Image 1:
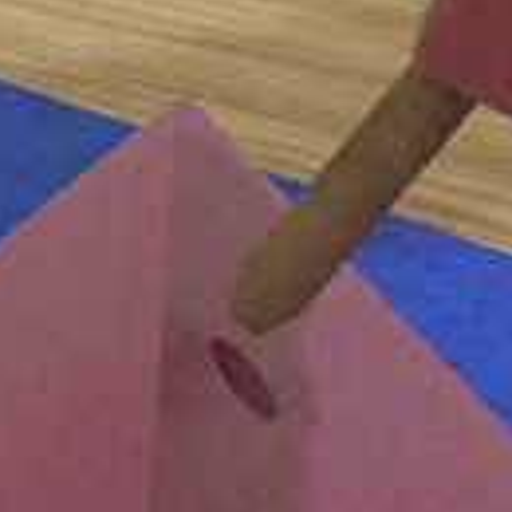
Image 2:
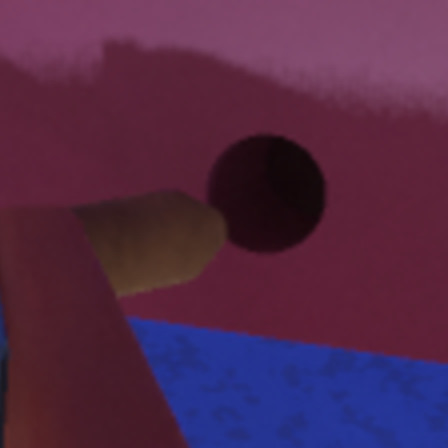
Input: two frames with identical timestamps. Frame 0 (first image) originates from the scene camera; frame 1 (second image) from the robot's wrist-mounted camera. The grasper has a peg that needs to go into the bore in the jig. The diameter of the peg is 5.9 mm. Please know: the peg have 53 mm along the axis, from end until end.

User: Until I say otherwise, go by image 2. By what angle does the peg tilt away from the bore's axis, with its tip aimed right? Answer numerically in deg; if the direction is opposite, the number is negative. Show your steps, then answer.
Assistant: Tip at x=206, y=229
10 mm back along its center line: x=108, y=248
If it were straight, that would be at x=175, y=246
The difference has a component of 70.5 px left
At about 16.59 px/mm, that's 70.5 / 16.59 = 4.2 mm
Its rear end leans asin(4.2 / 10) = 25° that way, so its tip points right
So: +25
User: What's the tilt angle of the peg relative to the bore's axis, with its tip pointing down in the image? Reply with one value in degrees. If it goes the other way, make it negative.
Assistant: -2
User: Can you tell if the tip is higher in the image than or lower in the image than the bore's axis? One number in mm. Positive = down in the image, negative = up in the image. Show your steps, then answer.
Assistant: Tip at x=206, y=229, bore at x=265, y=194
Gap along the axis ≈ 2.0 mm
Pushed straight in, it lands at x=211, y=226
Its miss has a component of 34.1 px down in the image
Scale that way ≈ 15.59 px/mm
Offset = 34.1 / 15.59 = 2.2 mm
So: +2.2
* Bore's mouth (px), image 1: x=245, y=379
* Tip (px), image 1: x=243, y=323
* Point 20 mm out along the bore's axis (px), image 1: x=457, y=223
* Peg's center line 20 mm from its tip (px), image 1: x=413, y=120
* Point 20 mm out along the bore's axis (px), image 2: x=208, y=226
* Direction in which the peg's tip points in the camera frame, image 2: [0.71, -0.11, 0.69]
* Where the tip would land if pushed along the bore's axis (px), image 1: x=223, y=337
